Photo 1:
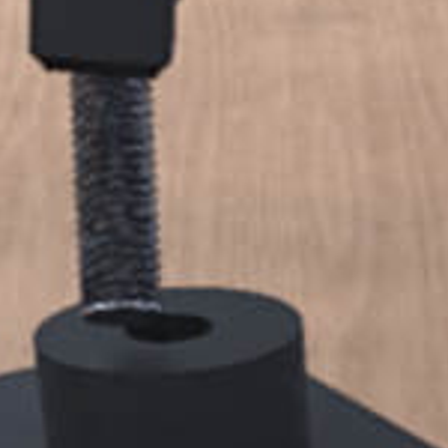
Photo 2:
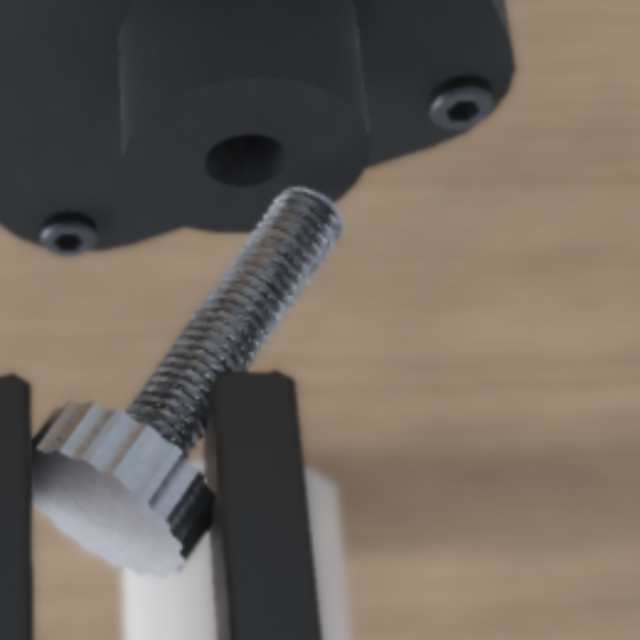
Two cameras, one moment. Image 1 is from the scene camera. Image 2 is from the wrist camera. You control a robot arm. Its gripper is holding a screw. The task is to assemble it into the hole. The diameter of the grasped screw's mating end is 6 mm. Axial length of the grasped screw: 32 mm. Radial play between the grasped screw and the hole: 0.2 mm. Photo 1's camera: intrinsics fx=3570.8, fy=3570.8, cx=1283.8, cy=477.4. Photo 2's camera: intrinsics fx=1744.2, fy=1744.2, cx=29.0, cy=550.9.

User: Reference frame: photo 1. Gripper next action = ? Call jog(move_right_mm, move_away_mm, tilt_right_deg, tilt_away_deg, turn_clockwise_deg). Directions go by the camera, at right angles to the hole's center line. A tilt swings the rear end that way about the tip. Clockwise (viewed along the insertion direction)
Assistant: jog(3.2, 5.1, -2, -33, 0)
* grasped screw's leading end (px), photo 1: [122, 317]
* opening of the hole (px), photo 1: [169, 328]
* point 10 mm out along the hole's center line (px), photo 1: [158, 199]
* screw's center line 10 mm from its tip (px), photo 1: [115, 184]
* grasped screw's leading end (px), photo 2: [312, 212]
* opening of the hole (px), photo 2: [245, 161]
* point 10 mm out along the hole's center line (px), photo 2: [253, 267]
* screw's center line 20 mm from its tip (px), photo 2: [181, 398]
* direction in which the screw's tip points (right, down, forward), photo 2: [0.55, -0.76, 0.35]
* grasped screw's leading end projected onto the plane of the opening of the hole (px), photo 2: [310, 182]
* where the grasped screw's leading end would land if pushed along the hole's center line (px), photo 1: [125, 354]
